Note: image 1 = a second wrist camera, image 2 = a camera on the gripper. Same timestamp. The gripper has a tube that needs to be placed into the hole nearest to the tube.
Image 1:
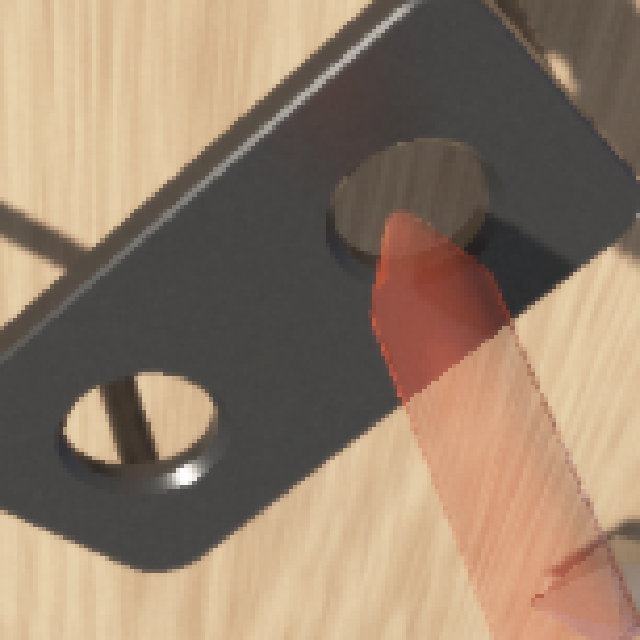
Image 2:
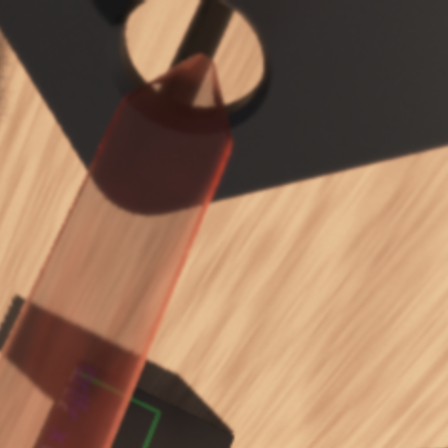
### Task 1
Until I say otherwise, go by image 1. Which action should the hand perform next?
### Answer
Move the tube 2 mm right. Then push it straight in.

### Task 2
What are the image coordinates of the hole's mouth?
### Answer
x=416, y=217

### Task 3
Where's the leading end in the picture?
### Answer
x=401, y=223

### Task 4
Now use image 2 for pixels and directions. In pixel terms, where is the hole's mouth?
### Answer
x=187, y=64

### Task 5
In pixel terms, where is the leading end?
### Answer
x=201, y=67

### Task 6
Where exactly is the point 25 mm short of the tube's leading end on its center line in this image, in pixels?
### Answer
x=136, y=215

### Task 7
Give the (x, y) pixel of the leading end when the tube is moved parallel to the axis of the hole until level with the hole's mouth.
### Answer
x=202, y=66

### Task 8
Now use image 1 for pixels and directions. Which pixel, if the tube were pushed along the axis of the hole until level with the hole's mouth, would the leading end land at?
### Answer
x=400, y=222
